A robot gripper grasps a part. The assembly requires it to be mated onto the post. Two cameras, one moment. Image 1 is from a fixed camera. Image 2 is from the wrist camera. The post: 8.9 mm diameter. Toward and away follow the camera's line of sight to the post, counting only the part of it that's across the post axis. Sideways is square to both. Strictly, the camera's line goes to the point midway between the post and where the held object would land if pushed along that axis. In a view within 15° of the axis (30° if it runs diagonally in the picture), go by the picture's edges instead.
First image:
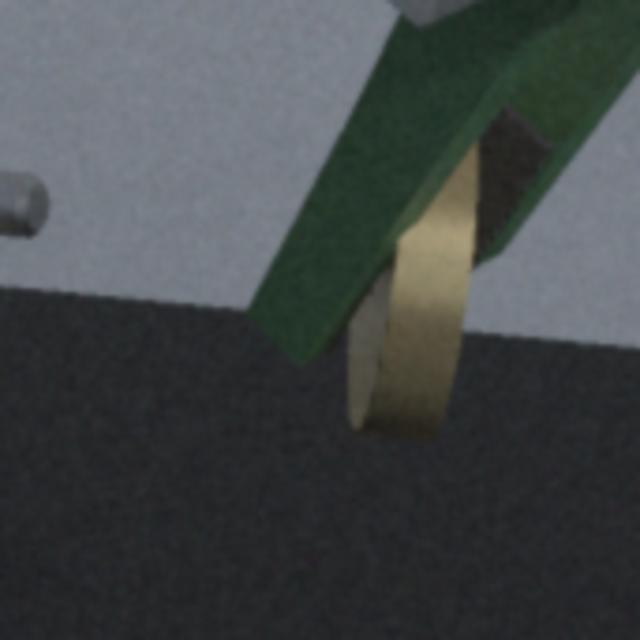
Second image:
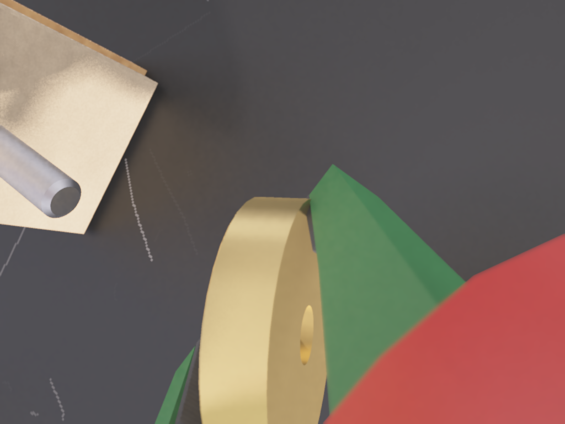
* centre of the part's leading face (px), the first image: (374, 260)
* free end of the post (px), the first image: (38, 206)
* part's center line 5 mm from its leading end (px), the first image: (413, 265)
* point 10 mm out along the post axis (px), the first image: (104, 212)
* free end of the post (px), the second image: (65, 201)
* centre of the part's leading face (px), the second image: (252, 329)
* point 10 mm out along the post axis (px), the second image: (95, 225)
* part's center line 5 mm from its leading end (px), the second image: (281, 332)
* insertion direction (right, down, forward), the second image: [-0.76, -0.46, 0.46]
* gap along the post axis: 47.8 mm
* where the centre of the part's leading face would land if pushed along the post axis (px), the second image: (81, 198)
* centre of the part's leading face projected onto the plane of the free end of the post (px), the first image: (45, 228)

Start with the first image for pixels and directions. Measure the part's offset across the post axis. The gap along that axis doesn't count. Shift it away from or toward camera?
Toward

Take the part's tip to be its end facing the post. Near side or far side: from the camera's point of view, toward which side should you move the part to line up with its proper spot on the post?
Near side

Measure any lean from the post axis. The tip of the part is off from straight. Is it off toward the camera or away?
toward

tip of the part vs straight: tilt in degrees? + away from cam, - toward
-30°

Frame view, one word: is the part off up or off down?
down

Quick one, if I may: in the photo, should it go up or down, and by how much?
Up, 2.8 mm

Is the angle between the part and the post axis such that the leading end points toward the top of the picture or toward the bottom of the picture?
up

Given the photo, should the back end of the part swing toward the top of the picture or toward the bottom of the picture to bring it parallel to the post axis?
up

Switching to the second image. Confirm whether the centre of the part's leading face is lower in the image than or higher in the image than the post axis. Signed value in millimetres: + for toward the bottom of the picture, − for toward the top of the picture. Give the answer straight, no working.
-2.4

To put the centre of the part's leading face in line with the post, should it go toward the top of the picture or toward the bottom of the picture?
down

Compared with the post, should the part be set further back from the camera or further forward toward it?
Further forward

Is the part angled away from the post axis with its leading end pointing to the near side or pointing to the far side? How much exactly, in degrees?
2° to the near side
